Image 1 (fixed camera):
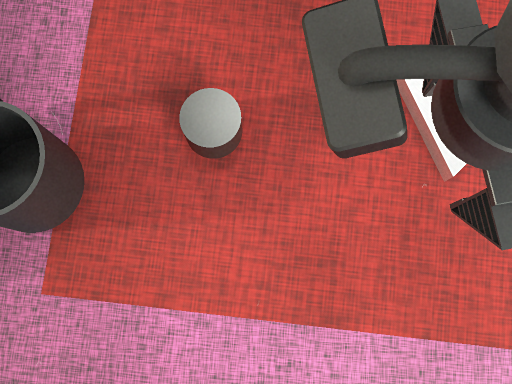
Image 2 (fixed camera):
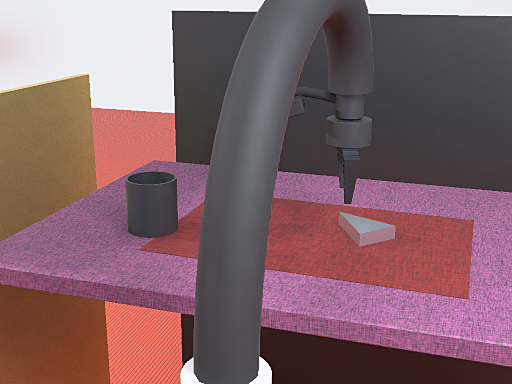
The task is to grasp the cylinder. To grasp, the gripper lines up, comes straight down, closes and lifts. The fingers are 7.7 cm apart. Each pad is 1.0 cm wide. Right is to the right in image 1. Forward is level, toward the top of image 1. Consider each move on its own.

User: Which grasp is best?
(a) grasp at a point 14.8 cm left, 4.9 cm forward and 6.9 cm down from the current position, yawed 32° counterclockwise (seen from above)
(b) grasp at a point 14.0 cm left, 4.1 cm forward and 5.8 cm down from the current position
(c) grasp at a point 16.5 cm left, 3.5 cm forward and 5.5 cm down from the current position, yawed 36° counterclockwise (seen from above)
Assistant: (c)

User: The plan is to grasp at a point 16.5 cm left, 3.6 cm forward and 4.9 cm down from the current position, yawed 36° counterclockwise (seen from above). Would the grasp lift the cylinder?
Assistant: Yes

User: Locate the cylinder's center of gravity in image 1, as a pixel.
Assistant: (212, 124)

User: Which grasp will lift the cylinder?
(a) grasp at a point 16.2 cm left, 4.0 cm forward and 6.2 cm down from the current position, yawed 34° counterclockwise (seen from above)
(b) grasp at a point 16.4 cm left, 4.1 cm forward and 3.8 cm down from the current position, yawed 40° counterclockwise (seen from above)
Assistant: (a)

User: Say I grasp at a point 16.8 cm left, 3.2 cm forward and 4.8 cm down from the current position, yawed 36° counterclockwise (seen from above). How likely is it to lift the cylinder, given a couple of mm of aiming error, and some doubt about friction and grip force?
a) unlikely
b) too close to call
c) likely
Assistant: c

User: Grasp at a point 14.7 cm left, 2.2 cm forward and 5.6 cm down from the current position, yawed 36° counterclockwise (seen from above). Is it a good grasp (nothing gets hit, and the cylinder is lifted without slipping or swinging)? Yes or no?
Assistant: No

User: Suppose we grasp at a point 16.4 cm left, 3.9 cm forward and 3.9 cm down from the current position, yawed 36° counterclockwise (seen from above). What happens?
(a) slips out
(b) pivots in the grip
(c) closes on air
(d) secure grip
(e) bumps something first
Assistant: c

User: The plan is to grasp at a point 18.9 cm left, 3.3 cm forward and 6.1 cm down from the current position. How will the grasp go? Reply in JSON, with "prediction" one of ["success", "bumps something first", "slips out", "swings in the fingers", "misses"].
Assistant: {"prediction": "slips out"}

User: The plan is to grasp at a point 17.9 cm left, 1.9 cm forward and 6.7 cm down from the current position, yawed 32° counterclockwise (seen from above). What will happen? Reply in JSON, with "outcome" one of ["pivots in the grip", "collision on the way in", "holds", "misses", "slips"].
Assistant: {"outcome": "slips"}

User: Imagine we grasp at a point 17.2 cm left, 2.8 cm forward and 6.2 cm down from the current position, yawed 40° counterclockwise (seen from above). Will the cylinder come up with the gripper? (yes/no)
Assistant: yes

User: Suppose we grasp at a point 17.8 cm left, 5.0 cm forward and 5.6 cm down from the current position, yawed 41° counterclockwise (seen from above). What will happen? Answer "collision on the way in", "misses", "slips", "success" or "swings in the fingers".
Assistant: collision on the way in
